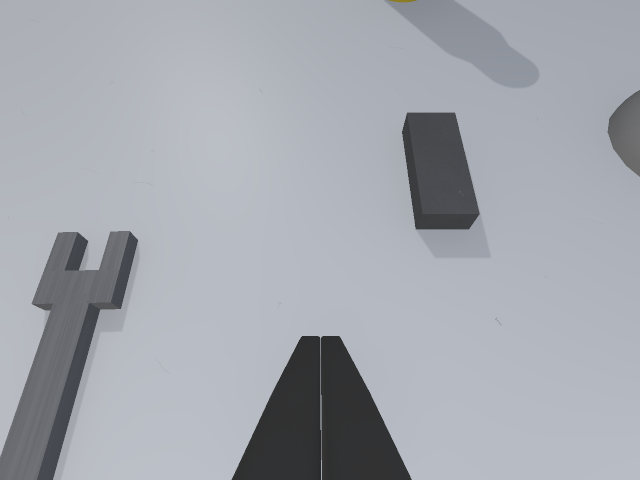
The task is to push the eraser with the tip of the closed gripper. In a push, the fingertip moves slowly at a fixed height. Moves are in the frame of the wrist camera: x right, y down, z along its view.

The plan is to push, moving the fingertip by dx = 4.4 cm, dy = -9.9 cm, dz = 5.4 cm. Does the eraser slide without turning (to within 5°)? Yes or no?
No

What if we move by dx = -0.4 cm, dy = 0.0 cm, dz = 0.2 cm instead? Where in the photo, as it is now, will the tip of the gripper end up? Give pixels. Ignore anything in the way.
(308, 340)

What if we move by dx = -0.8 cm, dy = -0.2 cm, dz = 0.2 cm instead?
(297, 335)
